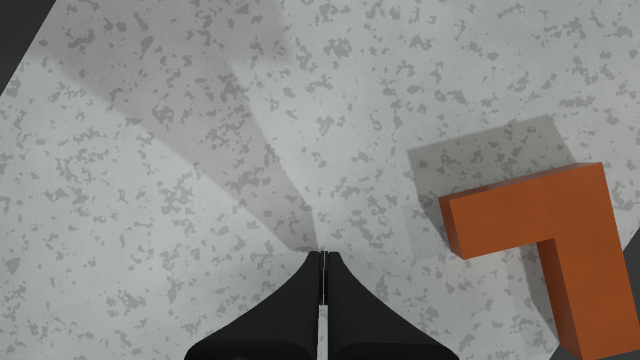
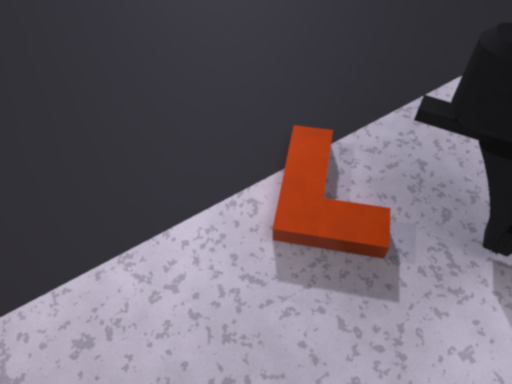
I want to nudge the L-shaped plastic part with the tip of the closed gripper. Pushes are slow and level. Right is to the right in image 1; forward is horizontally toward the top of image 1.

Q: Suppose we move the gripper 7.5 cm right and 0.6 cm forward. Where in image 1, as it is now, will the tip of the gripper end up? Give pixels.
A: (513, 252)

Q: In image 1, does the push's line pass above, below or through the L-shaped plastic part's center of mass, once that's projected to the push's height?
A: Through it

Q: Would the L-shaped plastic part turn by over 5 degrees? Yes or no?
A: No

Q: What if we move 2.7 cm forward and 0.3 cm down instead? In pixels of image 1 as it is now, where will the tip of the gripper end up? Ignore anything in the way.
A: (324, 198)
